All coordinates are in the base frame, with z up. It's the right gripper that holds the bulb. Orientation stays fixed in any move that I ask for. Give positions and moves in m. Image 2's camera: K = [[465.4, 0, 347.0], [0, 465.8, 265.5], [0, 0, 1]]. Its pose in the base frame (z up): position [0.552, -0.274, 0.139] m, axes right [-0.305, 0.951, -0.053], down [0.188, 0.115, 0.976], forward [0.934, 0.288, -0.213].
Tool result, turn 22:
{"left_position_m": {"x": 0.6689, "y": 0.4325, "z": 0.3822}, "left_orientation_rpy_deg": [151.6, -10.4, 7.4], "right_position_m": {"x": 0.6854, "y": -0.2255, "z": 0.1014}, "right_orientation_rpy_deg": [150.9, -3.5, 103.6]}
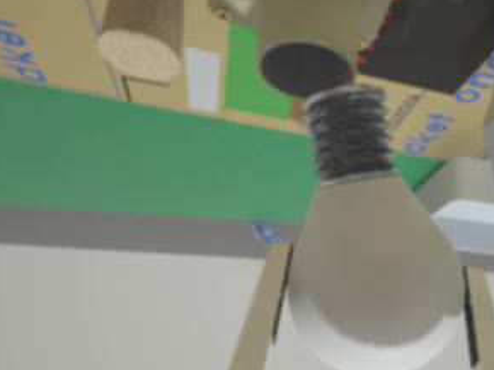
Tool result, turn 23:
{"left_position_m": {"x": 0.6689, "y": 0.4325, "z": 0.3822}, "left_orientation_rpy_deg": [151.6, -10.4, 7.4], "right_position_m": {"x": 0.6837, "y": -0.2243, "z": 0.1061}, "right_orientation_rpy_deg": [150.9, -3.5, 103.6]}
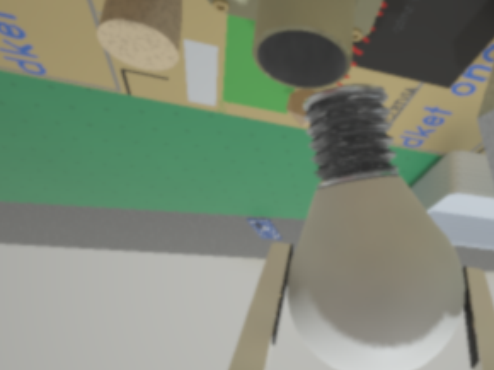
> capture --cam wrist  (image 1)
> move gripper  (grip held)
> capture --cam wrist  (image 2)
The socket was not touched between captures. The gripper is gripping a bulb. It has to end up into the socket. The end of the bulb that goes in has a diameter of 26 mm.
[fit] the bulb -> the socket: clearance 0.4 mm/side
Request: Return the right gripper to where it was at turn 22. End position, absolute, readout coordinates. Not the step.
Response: {"x": 0.6854, "y": -0.2255, "z": 0.1014}
